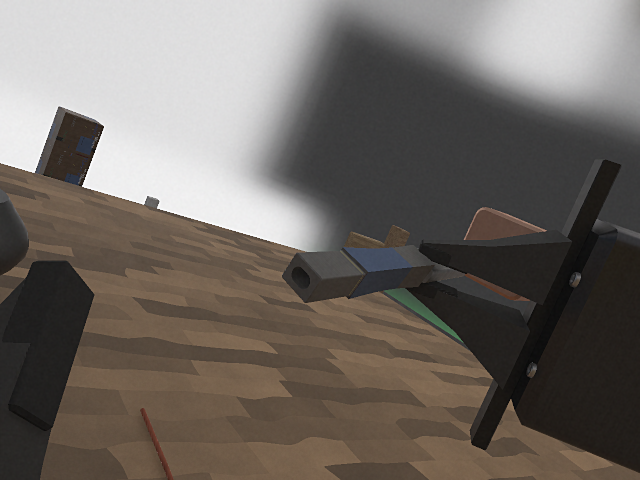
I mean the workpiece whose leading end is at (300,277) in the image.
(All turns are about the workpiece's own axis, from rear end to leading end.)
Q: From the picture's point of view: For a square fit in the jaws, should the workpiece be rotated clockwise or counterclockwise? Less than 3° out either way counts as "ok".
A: Counterclockwise
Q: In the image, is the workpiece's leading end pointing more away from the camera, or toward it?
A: Toward
